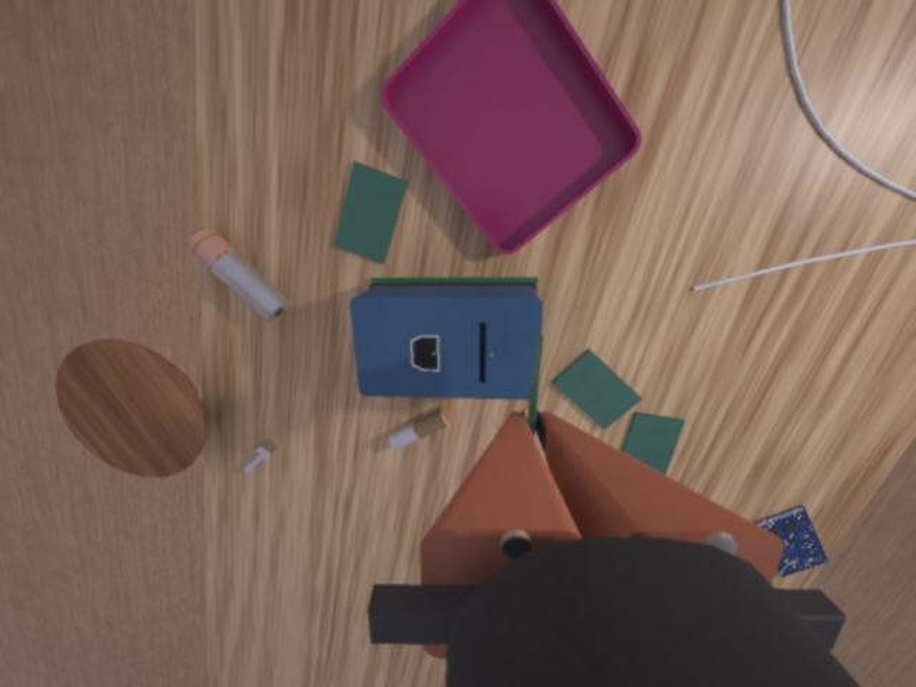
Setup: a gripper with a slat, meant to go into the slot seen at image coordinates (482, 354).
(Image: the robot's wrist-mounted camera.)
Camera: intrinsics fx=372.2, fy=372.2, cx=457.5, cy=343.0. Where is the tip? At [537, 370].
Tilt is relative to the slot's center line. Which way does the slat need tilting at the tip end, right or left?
Left
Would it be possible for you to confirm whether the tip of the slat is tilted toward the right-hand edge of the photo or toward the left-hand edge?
It is tilted toward the right-hand edge.
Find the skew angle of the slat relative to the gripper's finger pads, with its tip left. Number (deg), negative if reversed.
-14
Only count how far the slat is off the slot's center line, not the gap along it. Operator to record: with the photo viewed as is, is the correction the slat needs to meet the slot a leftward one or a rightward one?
Leftward
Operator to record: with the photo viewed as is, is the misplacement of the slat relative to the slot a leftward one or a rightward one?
Rightward
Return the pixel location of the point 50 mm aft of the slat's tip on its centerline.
[531, 421]
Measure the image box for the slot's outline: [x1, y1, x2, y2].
[479, 323, 485, 383]
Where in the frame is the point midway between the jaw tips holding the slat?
[529, 420]
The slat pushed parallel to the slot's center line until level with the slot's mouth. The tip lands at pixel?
[531, 351]
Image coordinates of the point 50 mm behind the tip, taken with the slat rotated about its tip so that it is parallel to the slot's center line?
[554, 421]
